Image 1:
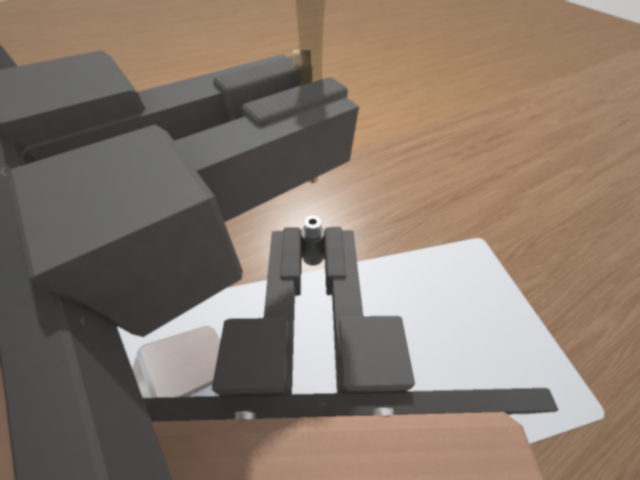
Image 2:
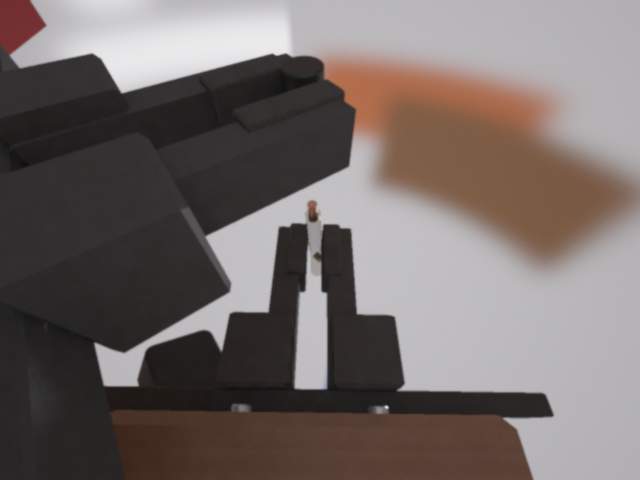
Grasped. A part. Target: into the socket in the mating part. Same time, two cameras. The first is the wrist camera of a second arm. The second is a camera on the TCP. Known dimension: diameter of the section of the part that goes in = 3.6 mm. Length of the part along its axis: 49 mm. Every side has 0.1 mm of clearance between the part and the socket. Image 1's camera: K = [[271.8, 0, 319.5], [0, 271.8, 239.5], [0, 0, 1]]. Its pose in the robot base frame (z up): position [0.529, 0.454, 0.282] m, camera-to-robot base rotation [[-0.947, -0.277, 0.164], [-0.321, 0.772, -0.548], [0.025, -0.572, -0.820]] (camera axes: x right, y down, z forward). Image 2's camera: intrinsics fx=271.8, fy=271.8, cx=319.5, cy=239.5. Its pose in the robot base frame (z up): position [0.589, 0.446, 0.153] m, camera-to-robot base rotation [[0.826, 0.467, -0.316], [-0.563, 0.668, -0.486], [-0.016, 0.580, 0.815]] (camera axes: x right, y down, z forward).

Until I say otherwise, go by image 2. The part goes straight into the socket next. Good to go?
Yes. It's lined up and straight, so slide it straight in.
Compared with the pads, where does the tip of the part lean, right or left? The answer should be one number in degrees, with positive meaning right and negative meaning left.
-3
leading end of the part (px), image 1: x=312, y=180
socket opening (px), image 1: x=312, y=221
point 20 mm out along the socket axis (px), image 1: x=312, y=179
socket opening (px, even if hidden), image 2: x=308, y=156
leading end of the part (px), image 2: x=312, y=203
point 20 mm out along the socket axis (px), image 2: x=312, y=204
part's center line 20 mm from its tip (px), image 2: x=314, y=236
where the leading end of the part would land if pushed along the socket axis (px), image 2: x=308, y=156
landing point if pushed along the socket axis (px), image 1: x=312, y=221
